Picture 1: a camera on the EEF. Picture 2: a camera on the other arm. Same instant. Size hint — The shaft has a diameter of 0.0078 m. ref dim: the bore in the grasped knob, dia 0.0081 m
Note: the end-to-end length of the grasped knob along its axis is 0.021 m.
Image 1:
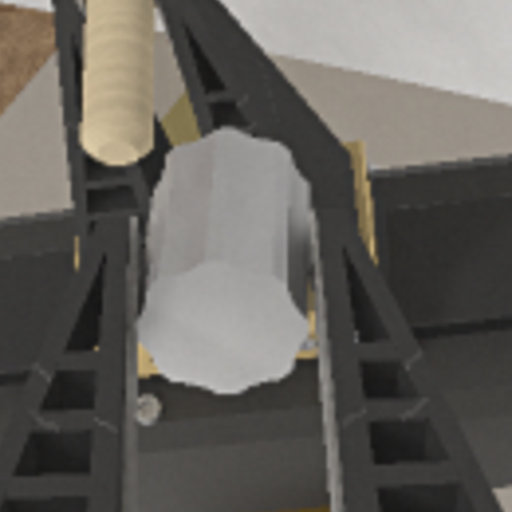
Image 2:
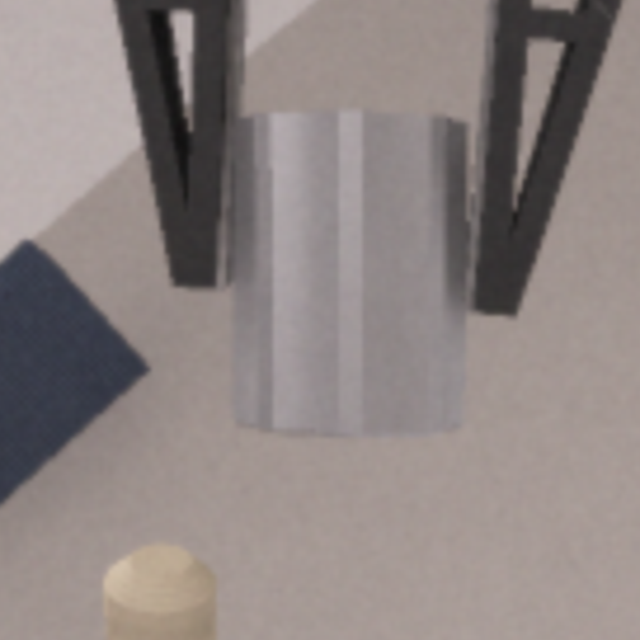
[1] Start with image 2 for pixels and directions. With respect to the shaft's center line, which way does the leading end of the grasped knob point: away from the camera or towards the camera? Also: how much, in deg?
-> Towards, 20.7°

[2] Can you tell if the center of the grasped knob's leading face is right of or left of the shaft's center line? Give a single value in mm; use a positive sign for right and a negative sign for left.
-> 12

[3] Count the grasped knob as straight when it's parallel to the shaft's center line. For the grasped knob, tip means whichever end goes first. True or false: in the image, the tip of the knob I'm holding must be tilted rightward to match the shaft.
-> False

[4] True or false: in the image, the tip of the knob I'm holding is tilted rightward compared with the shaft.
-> True

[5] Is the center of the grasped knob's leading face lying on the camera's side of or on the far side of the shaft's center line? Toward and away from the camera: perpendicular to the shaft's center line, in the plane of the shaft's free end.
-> Far side
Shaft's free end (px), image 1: (117, 153)
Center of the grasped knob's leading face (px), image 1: (231, 192)
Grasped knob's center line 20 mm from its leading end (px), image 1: (221, 326)
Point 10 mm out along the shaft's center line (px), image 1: (116, 234)
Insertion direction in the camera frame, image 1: [-0.03, -0.88, 0.47]
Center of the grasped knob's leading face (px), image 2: (348, 425)
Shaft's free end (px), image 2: (160, 560)
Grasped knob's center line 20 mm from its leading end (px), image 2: (349, 127)
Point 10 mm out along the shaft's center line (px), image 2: (160, 429)
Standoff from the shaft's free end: 9 mm
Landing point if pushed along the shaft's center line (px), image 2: (340, 538)
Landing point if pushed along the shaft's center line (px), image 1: (229, 120)
